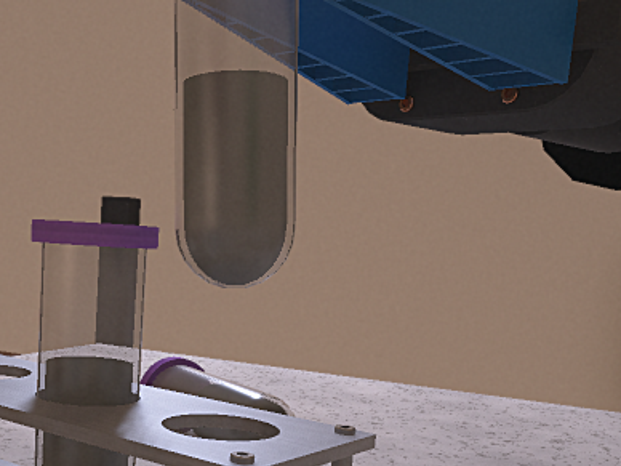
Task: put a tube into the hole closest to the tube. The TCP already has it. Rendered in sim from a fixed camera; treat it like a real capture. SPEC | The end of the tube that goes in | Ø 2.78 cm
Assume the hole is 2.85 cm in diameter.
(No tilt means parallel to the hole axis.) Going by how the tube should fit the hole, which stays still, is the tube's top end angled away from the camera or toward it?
The top end is angled 3 degrees away from the camera.

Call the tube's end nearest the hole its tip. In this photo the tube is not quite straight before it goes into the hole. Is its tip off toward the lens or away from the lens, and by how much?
Toward the lens, 3°

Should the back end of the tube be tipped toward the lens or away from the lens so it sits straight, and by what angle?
Toward the lens, 3°

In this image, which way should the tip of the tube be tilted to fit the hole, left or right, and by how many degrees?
Left, 4 degrees

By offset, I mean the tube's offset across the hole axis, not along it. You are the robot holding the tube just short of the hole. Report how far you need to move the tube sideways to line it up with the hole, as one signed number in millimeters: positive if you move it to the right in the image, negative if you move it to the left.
-1.0 mm
